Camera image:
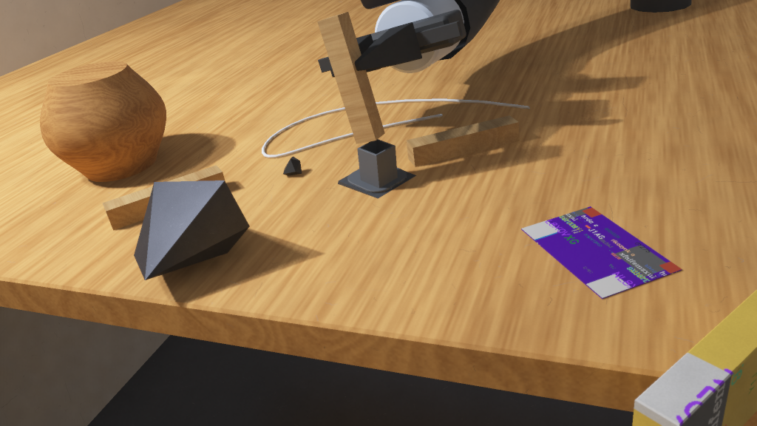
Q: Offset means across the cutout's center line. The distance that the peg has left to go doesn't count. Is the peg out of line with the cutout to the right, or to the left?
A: left
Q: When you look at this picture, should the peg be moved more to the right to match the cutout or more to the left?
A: right
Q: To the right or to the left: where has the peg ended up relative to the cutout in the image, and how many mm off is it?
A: To the left, 3.7 mm
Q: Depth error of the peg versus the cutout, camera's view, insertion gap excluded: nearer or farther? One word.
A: farther
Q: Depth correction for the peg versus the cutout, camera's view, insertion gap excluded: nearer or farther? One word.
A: nearer
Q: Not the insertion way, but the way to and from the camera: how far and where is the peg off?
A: 3.9 mm too far from the camera
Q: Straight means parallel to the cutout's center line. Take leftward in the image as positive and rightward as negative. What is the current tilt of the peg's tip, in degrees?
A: -12°
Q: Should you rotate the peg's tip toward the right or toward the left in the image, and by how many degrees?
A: Toward the left, 12°
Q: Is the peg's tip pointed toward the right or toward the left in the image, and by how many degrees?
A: Toward the right, 12°
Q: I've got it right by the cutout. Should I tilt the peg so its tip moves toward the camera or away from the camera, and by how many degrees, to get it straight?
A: Tip away from the camera, 14°
